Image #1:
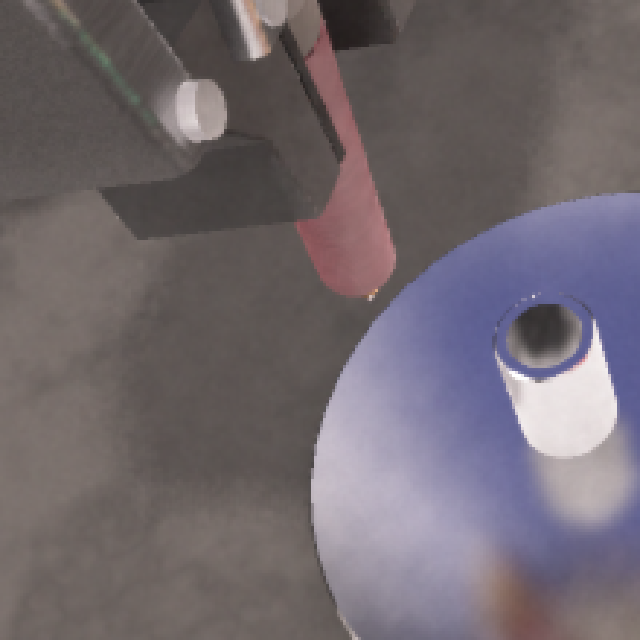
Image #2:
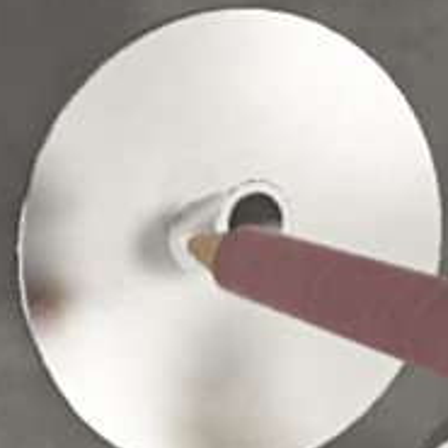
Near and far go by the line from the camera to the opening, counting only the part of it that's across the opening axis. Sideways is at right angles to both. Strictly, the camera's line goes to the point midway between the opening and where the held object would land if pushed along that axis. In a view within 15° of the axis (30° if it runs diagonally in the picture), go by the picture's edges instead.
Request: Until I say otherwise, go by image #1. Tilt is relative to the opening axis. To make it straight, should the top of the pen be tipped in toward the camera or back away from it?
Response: It should be tipped 19.7 degrees back away from the camera.
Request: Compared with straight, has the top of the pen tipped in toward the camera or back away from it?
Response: It has tipped 19.7 degrees in toward the camera.
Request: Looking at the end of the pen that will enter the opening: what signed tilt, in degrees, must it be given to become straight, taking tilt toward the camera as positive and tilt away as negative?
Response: 19.7°
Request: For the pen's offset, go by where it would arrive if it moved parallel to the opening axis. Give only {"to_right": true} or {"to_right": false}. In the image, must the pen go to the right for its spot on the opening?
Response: {"to_right": true}
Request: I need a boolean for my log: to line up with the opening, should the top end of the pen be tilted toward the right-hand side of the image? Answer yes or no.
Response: no
